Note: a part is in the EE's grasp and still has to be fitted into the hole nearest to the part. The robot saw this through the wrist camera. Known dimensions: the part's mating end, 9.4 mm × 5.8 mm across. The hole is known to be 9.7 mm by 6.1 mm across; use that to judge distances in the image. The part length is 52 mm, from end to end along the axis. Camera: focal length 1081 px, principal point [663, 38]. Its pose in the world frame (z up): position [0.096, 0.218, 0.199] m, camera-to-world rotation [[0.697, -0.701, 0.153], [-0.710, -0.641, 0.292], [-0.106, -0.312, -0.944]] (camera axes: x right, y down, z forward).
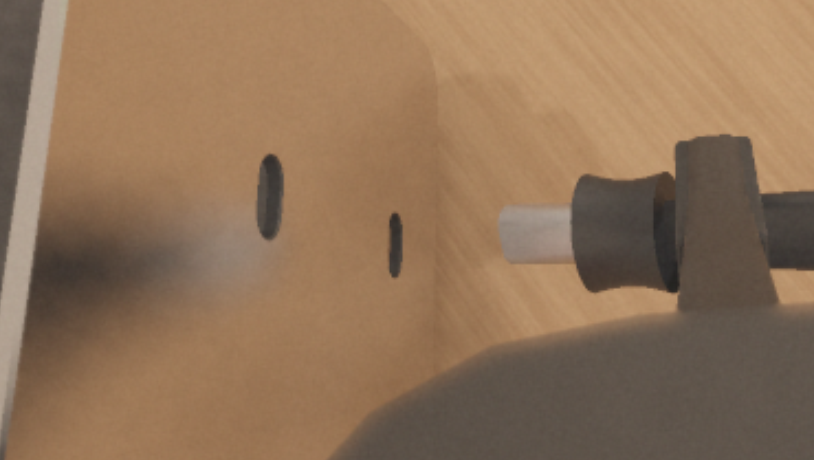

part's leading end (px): [508, 234]
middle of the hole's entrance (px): [395, 245]
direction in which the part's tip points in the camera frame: [-0.94, 0.07, 0.33]
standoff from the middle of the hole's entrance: 19 mm
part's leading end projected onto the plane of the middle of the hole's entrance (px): [388, 242]
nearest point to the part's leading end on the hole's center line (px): [513, 237]

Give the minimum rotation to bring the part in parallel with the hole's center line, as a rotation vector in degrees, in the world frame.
[9, 10, 5]

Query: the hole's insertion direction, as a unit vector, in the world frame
[-0.73, 0.68, 0.00]

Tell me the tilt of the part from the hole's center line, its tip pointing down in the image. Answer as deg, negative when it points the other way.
-2.6

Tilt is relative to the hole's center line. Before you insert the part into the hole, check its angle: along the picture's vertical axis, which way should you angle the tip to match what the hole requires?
Down

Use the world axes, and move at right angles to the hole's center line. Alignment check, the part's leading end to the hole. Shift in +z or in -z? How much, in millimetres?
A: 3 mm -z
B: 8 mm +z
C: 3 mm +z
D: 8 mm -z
A

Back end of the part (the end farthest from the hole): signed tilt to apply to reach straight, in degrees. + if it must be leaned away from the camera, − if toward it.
14.2°

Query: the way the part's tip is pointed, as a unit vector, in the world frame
[-0.65, 0.72, -0.24]

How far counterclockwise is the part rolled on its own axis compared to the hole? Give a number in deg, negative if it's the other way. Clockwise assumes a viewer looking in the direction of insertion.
32.5

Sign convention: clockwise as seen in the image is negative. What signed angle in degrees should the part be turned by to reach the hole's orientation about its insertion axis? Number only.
-32.5

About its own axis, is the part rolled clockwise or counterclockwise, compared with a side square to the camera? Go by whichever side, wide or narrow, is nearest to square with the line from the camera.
counterclockwise
